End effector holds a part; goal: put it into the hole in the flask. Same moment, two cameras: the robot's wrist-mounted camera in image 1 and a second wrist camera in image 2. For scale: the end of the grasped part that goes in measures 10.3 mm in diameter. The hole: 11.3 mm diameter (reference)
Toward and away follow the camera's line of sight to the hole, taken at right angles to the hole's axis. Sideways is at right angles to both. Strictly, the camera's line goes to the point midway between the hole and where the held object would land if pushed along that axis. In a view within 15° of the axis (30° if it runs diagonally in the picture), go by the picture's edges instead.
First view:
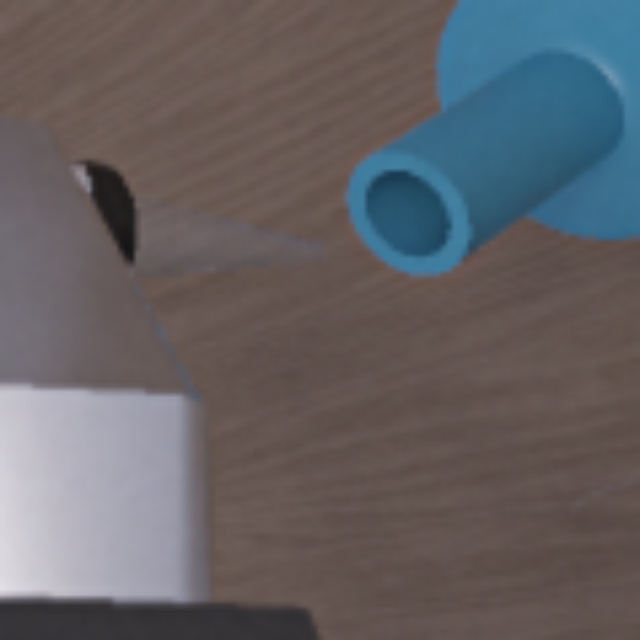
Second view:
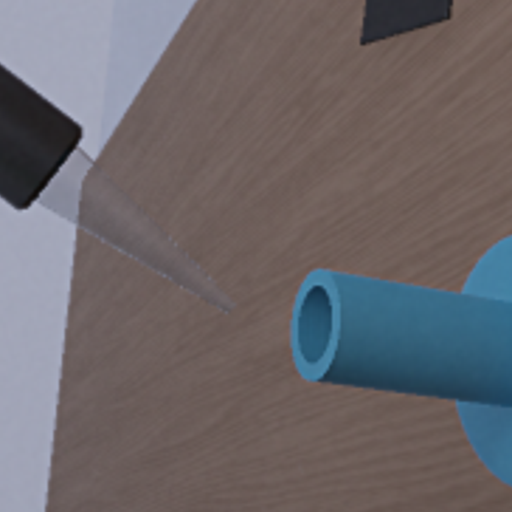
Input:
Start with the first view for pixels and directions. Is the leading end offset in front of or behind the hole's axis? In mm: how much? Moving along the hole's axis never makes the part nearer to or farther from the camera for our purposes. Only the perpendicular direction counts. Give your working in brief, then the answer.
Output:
The first view: leading end at [319, 252], hole at [406, 214]
The second view: leading end at [231, 308], hole at [314, 324]
Let g be the gap along the axis, d the offset away from the first view's camera, and s the offset downward in the first view
s ≈ -1.9 mm
In the first view it looks 10.3 mm out along the axis: 0.68 g + 0.74 d + 0.01 s = 10.3
In the second view it looks 12.4 mm out along the axis: 0.9 g + 0.4 d - 0.2 s = 12.4
Solving: g = 12.1 mm, d = 2.8 mm
=> 2.8 mm behind
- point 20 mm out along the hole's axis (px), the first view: [302, 284]
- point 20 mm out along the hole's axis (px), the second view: [189, 304]
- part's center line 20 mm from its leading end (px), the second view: [126, 227]
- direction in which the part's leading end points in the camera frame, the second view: [0.79, 0.62, 0.05]
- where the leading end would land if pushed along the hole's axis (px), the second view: [304, 319]
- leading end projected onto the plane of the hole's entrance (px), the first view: [381, 210]

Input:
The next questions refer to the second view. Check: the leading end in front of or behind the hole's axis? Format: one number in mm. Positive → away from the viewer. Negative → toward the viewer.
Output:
3.4

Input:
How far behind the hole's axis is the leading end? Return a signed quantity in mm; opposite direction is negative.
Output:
3.4
